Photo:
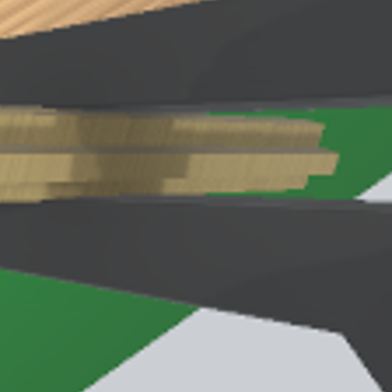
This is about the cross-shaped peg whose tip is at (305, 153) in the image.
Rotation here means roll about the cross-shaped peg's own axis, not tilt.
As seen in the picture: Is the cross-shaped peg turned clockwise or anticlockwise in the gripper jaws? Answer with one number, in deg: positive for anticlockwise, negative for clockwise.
-18
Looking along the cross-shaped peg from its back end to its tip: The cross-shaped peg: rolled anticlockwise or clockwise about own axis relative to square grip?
clockwise
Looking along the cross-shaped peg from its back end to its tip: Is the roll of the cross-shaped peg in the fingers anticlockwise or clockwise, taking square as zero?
clockwise
